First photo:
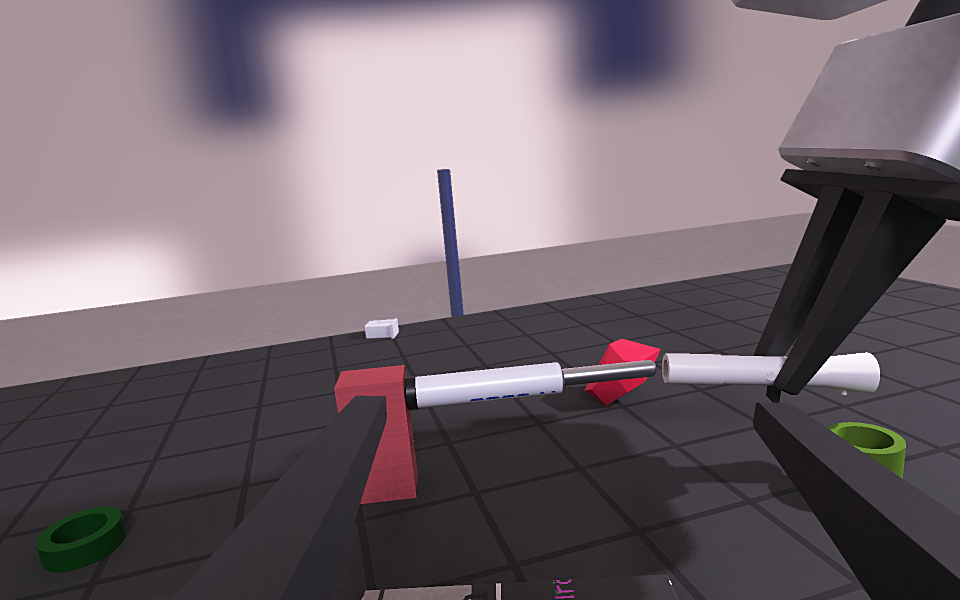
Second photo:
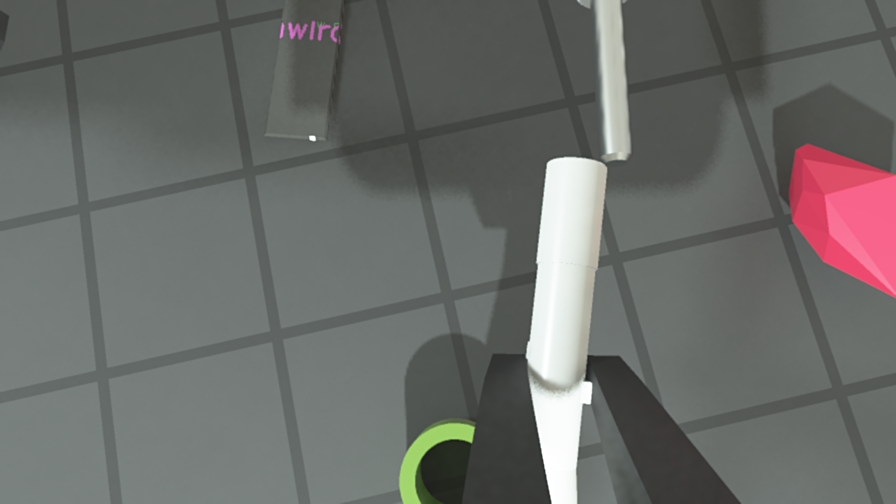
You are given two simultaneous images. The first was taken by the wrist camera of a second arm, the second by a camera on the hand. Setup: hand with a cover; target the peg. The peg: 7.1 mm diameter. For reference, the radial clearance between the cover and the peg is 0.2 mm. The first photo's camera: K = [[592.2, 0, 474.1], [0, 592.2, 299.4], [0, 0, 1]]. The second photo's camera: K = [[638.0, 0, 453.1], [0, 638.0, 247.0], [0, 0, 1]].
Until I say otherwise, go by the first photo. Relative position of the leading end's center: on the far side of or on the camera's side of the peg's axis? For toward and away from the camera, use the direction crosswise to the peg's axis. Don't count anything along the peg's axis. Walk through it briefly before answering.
The first photo: leading end at (665, 368), peg at (654, 367)
The second photo: leading end at (577, 165), peg at (616, 163)
Let g be the gap along the axis, d the offset away from the first photo's camera, and s the offset downward in the first photo
s ≈ 0.8 mm
In the first photo it looks 4.3 mm out along the axis: 0.95 g - 0.32 d = 4.3
In the second photo it looks -8.0 mm across the axis (right is positive): 0.8 d - 0.6 s = -8.0
Solving: g = 1.4 mm, d = -9.4 mm
=> Camera's side
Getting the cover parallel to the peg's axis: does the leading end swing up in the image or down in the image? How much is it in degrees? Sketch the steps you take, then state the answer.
Leading end at (665, 368)
50 mm back along its center line: (792, 371)
If it were straight, that would be at (785, 356)
The difference has a component of 16.0 px down in the image
At about 2.51 px/mm, that's 16.0 / 2.51 = 6.4 mm
Its rear end leans asin(6.4 / 50) = 7° that way, so its leading end points up in the image
=> Down, 7 deg
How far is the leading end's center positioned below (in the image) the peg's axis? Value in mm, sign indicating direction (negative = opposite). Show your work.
Leading end at (665, 368), peg at (654, 367)
Gap along the axis ≈ 1.4 mm
Pushed straight on, it lands at (662, 368)
Its miss has a component of 1.9 px down in the image
Scale that way ≈ 2.45 px/mm
Offset = 1.9 / 2.45 = 0.8 mm
=> +0.8
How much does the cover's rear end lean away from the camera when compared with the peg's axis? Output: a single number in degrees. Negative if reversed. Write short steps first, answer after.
Leading end at (665, 368)
50 mm back along its center line: (792, 371)
If it were straight, that would be at (785, 356)
The difference has a component of 6.2 px towards the camera
At about 1.37 px/mm, that's 6.2 / 1.37 = 4.5 mm
Its rear end leans asin(4.5 / 50) = 5° that way, so its leading end points away from the camera
=> -5
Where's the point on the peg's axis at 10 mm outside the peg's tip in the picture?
(677, 365)
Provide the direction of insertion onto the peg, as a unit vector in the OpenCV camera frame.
[-0.99, 0.10, -0.04]
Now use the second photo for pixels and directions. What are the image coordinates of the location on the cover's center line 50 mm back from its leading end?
(552, 407)
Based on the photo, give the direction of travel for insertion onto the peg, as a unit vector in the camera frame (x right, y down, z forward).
[-0.01, -0.98, 0.20]
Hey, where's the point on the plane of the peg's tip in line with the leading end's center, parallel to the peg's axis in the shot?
(576, 159)
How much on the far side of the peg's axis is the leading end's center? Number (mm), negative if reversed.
-4.8
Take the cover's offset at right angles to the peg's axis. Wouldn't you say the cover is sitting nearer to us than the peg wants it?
Yes
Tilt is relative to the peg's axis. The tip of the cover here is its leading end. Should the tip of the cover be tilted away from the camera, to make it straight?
Yes
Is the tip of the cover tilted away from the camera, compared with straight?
No
